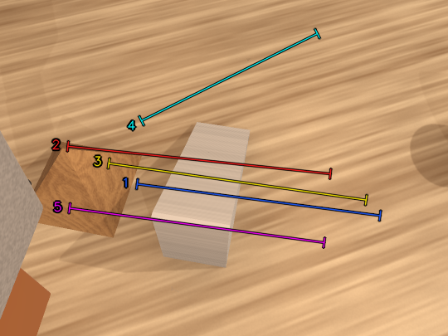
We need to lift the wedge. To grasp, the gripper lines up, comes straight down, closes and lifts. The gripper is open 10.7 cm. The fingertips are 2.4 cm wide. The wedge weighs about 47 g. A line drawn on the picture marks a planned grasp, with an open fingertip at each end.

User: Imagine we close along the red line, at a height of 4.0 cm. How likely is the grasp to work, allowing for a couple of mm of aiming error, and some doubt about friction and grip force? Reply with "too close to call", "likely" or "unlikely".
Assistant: unlikely
